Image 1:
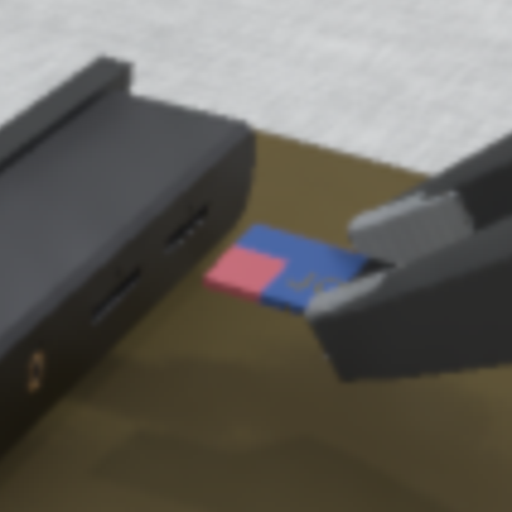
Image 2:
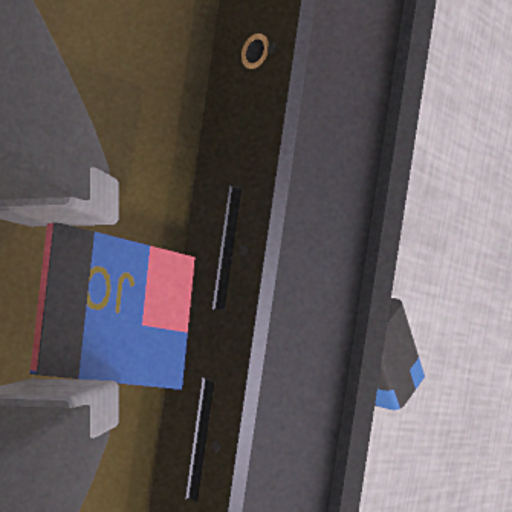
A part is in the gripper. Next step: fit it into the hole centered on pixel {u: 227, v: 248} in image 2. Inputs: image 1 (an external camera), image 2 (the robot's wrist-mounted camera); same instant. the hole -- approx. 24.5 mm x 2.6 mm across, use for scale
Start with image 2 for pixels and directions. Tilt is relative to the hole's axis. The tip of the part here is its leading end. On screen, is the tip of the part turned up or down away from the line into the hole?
down

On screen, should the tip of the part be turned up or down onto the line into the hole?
up

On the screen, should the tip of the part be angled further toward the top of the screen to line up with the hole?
Yes

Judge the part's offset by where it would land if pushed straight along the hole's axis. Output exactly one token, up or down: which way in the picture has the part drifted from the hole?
down

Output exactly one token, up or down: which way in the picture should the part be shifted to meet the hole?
up

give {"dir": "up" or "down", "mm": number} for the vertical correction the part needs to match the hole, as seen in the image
{"dir": "up", "mm": 15}

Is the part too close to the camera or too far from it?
Too close

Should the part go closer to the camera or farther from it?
Farther

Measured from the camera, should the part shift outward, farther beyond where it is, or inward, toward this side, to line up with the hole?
Outward

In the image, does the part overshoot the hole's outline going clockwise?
No.

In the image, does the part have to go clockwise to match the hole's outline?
Yes.
